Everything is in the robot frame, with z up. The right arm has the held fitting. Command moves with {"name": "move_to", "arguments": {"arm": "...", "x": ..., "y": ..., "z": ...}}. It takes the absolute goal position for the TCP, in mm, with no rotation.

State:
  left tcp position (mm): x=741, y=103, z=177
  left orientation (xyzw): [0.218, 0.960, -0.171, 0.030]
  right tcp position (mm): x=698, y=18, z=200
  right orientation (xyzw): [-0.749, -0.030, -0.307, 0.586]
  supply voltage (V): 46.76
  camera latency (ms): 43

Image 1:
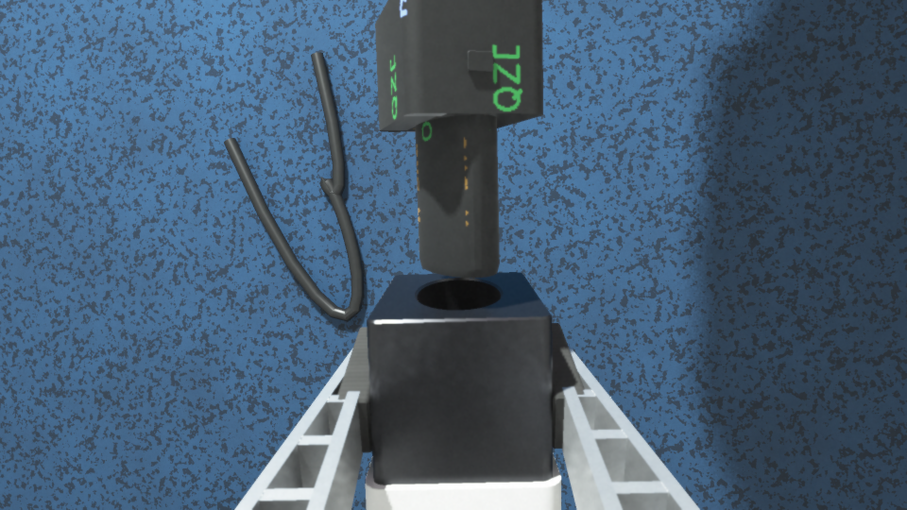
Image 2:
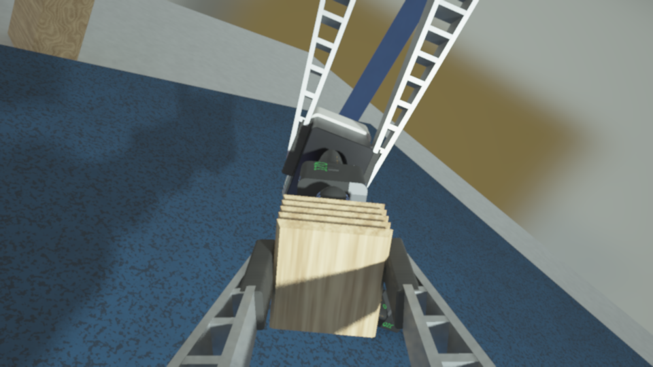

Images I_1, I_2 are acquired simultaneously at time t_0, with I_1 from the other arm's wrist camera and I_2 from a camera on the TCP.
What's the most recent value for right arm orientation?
[-0.749, -0.030, -0.307, 0.586]
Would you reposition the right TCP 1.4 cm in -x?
{"name": "move_to", "arguments": {"arm": "right", "x": 684, "y": 18, "z": 200}}
